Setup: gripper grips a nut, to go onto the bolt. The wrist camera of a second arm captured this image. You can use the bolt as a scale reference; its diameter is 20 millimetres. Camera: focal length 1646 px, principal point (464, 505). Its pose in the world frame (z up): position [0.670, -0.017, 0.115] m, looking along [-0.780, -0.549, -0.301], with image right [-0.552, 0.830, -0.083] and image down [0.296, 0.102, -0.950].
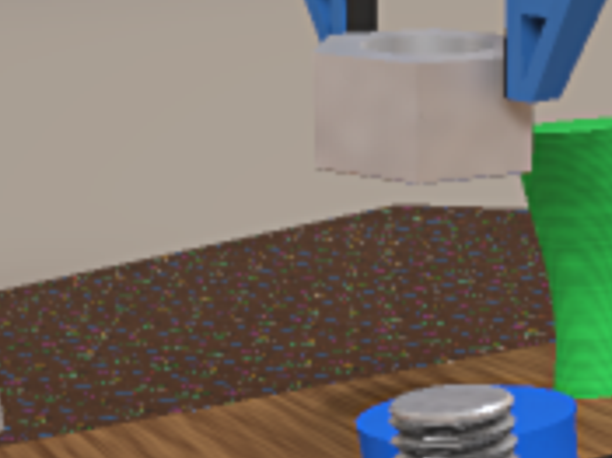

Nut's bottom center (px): (427, 158)
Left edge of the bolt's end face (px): (392, 403)
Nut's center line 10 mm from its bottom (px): (427, 92)
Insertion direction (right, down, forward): [0.08, 0.95, 0.30]
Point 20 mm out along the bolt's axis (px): (439, 269)
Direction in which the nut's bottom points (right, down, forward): [-0.01, 0.92, 0.40]
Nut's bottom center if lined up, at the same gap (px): (429, 165)
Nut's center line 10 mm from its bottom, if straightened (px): (421, 91)
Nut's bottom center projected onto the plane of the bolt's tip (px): (447, 383)
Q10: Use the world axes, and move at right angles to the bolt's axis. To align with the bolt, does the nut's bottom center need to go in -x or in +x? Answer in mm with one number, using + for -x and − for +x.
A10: -8.3
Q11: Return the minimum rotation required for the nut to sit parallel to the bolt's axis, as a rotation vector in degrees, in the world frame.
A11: [8, -2, 0]
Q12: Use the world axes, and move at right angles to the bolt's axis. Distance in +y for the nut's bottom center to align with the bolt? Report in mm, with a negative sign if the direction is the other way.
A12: 6.2
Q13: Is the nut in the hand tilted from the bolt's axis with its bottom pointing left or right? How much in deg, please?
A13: Left, 5°
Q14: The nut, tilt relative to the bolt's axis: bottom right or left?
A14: Left
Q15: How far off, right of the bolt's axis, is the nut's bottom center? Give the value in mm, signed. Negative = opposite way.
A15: -0.2
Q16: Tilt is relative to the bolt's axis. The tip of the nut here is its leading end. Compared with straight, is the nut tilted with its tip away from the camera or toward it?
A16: It's tilted with its tip away from the camera.
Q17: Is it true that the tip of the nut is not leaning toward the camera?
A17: Yes
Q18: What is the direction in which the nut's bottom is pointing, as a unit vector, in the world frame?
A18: [-0.04, -0.13, -0.99]
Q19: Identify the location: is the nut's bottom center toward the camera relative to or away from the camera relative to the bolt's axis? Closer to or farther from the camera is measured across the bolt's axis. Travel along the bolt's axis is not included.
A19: Away
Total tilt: 8°
